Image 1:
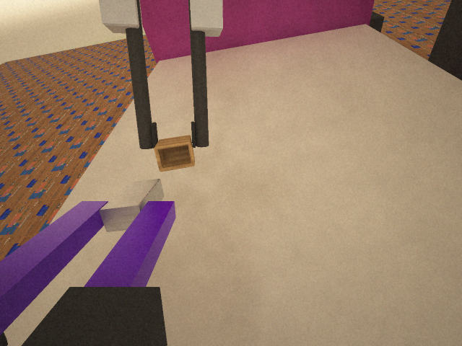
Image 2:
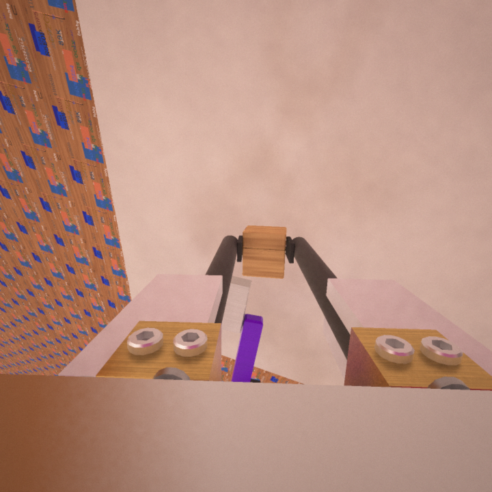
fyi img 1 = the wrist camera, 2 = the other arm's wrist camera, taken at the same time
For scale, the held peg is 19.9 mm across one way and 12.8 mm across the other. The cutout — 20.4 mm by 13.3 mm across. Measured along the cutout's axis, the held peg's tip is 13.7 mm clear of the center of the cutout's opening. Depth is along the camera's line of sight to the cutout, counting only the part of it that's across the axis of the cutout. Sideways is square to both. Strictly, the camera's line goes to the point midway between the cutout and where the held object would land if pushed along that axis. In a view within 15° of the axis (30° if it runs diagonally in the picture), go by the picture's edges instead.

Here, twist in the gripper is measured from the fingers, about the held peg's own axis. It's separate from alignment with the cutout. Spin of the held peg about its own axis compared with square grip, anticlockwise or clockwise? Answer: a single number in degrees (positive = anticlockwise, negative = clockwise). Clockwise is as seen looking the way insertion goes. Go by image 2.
7.1
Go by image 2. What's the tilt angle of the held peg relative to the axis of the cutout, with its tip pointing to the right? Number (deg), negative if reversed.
9.7
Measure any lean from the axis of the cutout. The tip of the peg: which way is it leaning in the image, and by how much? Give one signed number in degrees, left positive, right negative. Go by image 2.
-9.7°
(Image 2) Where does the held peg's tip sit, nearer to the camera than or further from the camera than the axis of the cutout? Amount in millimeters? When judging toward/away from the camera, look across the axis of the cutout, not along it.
further, 17.2 mm
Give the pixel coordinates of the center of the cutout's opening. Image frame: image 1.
(175, 157)
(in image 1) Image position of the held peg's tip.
(147, 189)
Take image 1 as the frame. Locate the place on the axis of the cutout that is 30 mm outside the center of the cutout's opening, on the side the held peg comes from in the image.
(172, 171)
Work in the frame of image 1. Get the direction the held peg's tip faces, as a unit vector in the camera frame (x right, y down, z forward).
[0.00, -0.33, 0.94]
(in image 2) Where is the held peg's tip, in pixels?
(236, 280)
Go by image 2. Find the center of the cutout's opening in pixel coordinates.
(264, 272)
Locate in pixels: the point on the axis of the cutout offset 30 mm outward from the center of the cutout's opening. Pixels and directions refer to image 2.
(262, 314)
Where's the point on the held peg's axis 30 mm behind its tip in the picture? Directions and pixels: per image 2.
(229, 317)
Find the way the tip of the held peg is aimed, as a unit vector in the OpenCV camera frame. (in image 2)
[0.18, -0.94, -0.29]
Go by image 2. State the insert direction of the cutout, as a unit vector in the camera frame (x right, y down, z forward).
[0.01, -0.96, -0.28]
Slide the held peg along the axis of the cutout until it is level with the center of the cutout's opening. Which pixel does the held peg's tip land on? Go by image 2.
(236, 262)
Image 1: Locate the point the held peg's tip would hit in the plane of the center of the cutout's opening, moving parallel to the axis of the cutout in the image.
(150, 181)
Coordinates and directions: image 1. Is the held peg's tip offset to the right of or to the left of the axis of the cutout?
left
